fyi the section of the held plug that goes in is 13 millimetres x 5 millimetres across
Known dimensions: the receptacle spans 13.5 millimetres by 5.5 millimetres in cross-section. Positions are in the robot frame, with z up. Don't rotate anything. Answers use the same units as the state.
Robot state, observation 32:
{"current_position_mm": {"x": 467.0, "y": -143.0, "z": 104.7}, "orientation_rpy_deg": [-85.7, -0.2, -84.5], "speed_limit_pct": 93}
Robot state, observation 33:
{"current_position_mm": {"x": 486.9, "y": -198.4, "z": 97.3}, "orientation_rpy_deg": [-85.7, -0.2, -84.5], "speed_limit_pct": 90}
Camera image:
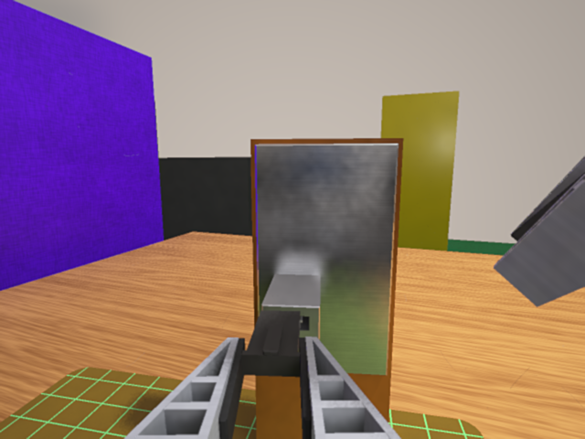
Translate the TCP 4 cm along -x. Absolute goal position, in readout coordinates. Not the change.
{"x": 446.9, "y": -198.4, "z": 97.3}
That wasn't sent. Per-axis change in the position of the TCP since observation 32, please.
{"x": 19.9, "y": -55.4, "z": -7.4}
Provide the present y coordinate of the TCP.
-198.4
